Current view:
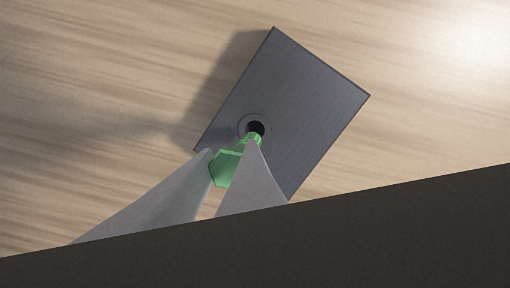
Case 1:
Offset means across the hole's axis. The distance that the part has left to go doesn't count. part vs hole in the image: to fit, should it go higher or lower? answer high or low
high
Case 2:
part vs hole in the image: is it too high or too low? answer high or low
low
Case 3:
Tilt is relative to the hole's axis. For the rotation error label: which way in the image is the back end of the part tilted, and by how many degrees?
Left, 6°
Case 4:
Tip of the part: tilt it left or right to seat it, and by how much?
Left by 6°
